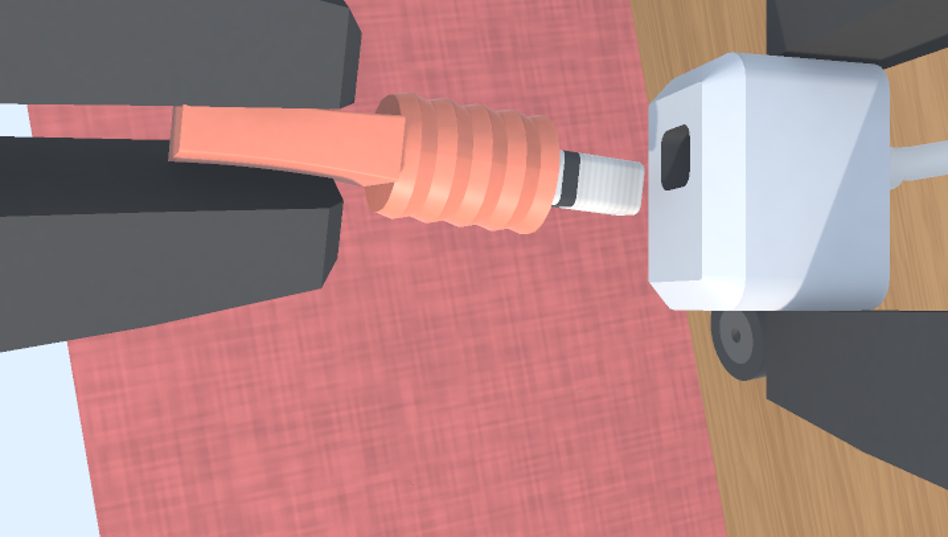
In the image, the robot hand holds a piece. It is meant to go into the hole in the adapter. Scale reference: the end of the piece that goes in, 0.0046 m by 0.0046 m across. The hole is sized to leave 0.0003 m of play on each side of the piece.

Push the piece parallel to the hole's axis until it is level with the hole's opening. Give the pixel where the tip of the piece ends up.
(656, 190)

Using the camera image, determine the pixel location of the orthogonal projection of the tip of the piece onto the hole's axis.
(647, 156)

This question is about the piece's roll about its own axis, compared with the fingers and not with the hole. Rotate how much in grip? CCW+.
-30.4°

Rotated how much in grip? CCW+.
+30.4°

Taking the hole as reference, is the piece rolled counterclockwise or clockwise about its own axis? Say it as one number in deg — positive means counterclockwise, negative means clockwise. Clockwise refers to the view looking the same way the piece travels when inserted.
-4.1

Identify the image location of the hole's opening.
(675, 158)

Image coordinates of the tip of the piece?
(630, 189)

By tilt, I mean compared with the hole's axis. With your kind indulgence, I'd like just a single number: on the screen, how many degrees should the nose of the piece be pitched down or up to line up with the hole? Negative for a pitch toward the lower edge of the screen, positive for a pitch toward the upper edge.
+5.4°

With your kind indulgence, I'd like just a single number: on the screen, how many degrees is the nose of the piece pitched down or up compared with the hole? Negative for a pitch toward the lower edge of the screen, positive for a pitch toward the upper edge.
-5.4°

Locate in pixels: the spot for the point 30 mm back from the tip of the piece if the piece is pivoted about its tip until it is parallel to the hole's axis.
(281, 176)

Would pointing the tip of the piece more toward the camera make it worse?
No

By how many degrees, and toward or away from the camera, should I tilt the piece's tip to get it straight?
4.5 degrees, toward the camera.

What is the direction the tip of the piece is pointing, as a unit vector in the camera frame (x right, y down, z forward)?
[0.92, 0.08, 0.38]

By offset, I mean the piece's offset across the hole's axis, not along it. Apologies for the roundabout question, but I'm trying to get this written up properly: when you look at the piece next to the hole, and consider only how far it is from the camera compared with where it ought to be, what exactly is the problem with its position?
It's too far from the camera

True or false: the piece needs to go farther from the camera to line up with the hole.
False

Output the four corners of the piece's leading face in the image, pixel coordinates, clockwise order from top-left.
(620, 165), (646, 161), (640, 215), (614, 215)

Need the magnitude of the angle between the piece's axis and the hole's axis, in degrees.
7.0°
